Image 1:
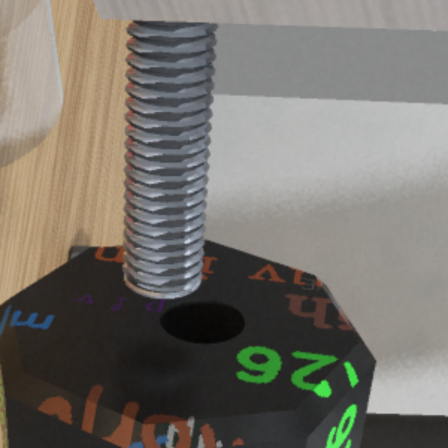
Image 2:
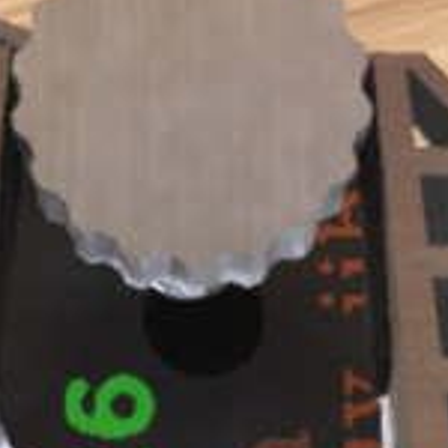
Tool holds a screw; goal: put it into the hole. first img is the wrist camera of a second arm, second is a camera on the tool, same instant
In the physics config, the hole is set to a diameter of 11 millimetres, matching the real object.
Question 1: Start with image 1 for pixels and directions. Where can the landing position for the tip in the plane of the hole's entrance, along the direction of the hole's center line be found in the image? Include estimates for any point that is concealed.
(160, 321)

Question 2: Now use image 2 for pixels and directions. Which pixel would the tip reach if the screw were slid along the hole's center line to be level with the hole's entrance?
(188, 258)

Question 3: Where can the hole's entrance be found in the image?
(203, 315)

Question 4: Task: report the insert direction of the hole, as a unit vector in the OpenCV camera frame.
[0.04, 0.37, 0.93]

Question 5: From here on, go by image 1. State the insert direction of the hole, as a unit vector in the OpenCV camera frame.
[-0.03, 0.80, 0.59]

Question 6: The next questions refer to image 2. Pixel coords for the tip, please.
(188, 244)

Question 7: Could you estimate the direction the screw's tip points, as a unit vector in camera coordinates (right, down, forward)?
[0.04, 0.37, 0.93]

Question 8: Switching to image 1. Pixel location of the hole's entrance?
(202, 320)

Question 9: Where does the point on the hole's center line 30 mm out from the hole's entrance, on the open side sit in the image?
(217, 89)

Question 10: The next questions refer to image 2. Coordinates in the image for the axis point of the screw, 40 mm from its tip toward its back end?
(190, 121)

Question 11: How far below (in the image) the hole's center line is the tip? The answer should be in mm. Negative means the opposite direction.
-5

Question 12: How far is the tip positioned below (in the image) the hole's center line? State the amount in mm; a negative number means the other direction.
-5

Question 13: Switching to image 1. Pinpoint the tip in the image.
(162, 280)

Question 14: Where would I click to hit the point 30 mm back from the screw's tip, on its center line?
(171, 34)
